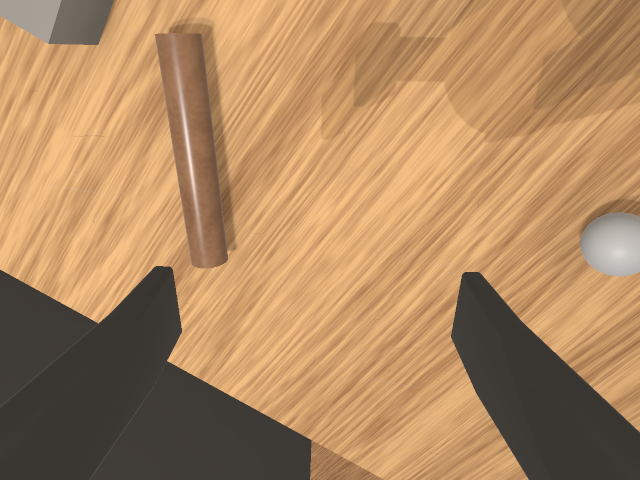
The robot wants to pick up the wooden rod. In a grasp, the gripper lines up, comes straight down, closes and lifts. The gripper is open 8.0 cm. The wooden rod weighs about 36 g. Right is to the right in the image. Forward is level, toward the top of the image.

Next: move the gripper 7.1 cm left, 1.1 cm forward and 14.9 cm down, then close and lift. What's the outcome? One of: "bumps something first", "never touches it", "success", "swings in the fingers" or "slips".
success

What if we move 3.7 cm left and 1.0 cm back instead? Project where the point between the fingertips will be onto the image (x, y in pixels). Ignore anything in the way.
(191, 331)

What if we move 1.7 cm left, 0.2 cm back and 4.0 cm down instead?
(272, 250)
